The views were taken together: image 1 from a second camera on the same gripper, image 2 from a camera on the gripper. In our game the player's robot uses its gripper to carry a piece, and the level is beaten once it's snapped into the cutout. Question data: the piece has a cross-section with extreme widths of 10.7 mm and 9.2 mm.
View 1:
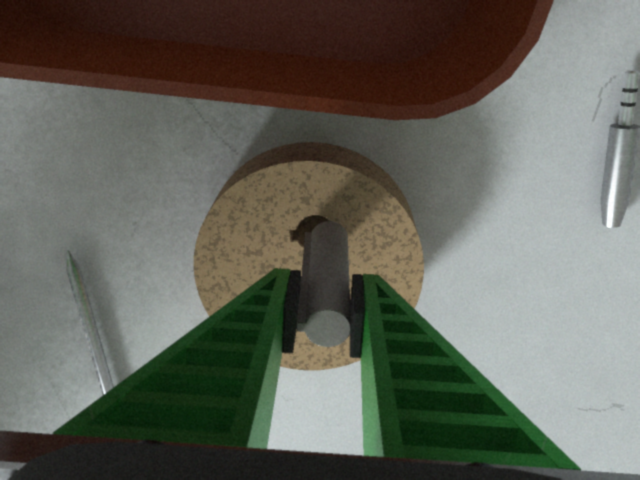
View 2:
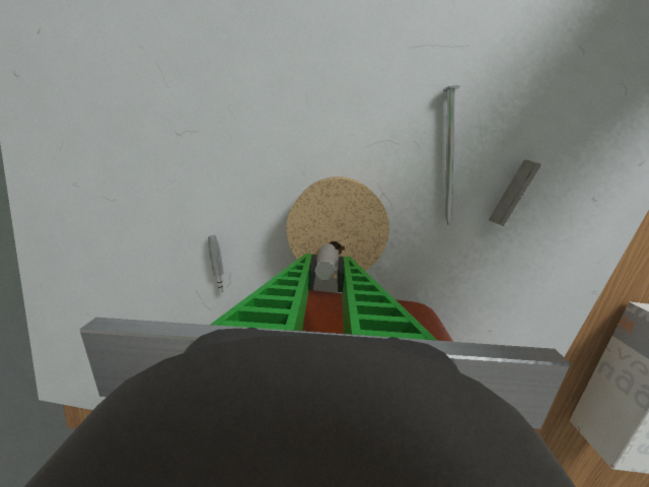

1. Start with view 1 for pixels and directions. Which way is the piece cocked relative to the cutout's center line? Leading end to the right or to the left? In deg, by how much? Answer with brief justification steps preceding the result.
Leading end at (329,237)
30 mm back along its center line: (328,304)
If it were straight, that would be at (326,291)
The difference has a component of 2.2 px to the right
At about 4.81 px/mm, that's 2.2 / 4.81 = 0.5 mm
Its back end leans asin(0.5 / 30) = 1° that way, so its leading end points to the left
Answer: 1° left
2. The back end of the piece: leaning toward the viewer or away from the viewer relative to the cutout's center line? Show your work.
If it were straight, the piece would be seen about 22° from end-on
It's seen about 28° from end-on
Its back end leans 28 - 22 = 6° away from the viewer, so its leading end points toward the viewer
Answer: away
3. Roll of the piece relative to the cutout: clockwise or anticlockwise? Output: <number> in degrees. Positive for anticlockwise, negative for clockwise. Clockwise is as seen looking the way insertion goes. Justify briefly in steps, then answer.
Across its leading end, its midline runs from (308,236) to (350,238)
Matched to the cutout, that would run from (308,239) to (350,235)
So it's rolled about 9° clockwise
Answer: -9
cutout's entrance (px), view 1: (315,233)
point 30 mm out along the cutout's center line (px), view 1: (310,285)
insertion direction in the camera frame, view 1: [0.03, -0.39, 0.92]
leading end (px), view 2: (327,251)
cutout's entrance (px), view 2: (333,249)
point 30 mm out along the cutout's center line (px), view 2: (333,269)
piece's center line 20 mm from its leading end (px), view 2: (326,260)
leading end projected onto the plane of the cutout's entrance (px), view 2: (327,249)
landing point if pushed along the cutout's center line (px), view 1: (329,233)
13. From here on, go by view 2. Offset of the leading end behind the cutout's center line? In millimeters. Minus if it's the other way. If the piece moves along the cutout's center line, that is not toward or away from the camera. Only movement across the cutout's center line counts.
0.3
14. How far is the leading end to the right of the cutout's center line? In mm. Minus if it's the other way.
-3.6
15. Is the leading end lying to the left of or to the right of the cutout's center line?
left
